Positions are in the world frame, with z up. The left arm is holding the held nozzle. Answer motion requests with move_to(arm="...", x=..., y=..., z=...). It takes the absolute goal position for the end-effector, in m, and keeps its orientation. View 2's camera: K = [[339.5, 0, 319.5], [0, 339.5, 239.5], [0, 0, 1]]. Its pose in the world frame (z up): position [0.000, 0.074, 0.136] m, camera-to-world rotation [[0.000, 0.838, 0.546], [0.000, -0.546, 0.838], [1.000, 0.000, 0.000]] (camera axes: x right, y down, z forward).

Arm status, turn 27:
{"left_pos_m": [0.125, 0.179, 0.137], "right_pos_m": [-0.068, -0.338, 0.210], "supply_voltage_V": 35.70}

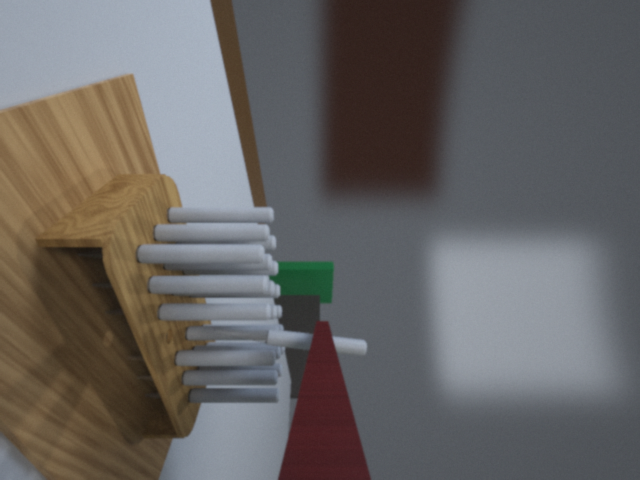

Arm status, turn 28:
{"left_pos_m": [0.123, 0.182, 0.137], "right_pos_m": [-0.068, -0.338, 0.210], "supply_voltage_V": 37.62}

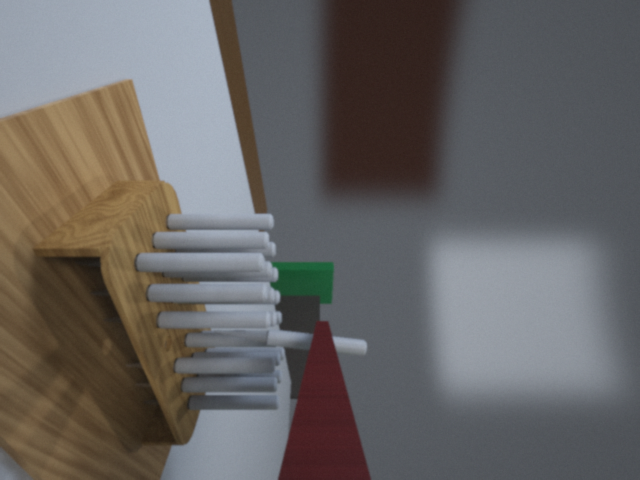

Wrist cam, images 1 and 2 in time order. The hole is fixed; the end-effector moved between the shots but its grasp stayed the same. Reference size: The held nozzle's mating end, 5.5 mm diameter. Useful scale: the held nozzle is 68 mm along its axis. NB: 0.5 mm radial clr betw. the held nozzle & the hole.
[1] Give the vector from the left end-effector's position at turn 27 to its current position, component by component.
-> [-0.002, 0.003, 0.000]
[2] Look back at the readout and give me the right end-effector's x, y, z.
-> [-0.068, -0.338, 0.210]
